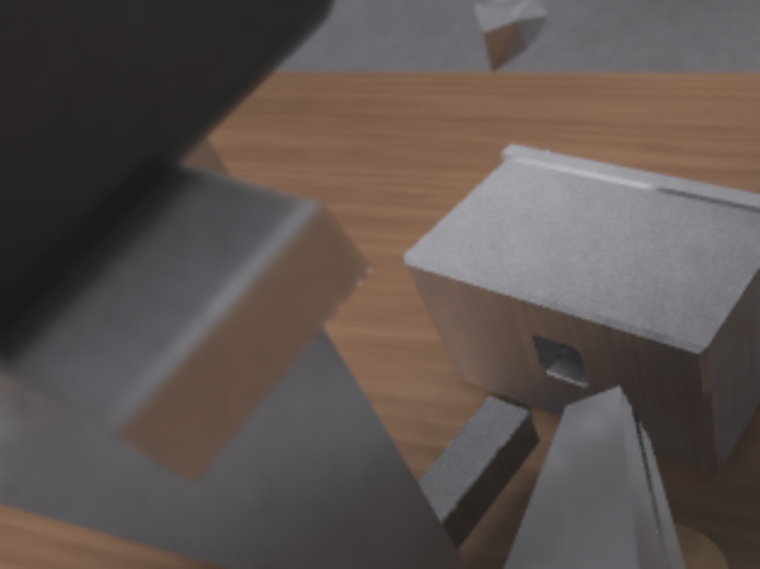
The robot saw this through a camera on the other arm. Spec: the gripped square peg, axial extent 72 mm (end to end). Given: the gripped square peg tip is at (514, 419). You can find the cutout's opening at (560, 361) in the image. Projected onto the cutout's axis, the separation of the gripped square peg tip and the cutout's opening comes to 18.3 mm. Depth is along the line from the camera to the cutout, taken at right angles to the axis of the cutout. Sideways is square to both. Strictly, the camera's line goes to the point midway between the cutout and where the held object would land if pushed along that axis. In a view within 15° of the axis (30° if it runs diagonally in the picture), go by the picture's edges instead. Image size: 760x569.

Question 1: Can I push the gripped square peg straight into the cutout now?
Yes. It's lined up and straight, so guide it straight in.

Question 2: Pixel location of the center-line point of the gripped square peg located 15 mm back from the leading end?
(471, 472)

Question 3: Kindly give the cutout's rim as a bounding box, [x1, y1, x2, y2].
[532, 334, 588, 387]

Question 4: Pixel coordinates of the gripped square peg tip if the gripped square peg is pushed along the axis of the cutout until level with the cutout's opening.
(561, 360)
